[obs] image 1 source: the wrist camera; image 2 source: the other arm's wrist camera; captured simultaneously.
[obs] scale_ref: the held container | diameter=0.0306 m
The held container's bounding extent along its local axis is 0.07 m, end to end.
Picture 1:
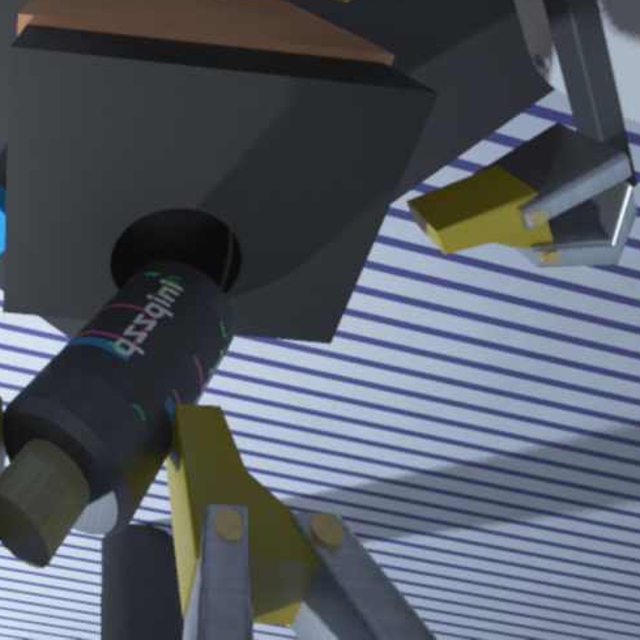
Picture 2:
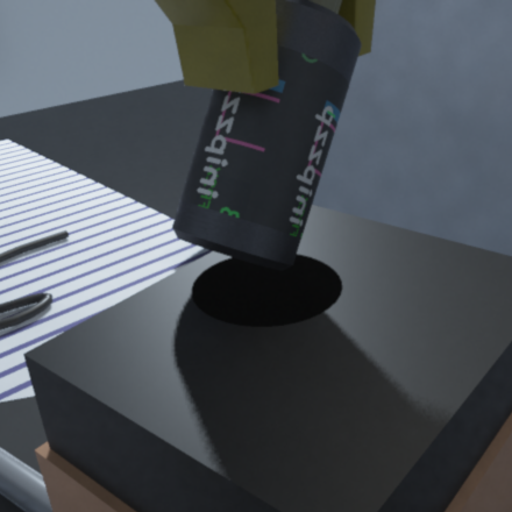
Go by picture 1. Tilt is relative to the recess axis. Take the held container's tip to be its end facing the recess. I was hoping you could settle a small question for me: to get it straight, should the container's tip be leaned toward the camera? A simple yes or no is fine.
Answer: Yes
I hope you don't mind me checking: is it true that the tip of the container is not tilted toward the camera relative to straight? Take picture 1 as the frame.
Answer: Yes
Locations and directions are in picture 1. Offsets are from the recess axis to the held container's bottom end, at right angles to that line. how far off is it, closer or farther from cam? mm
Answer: farther, 9.2 mm
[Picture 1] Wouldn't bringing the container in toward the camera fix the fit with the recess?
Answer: Yes
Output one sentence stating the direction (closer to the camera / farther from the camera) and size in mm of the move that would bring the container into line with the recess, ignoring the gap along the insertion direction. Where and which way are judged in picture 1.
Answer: Move it 9.2 mm closer to the camera.
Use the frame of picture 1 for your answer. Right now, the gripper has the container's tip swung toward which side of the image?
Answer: Right
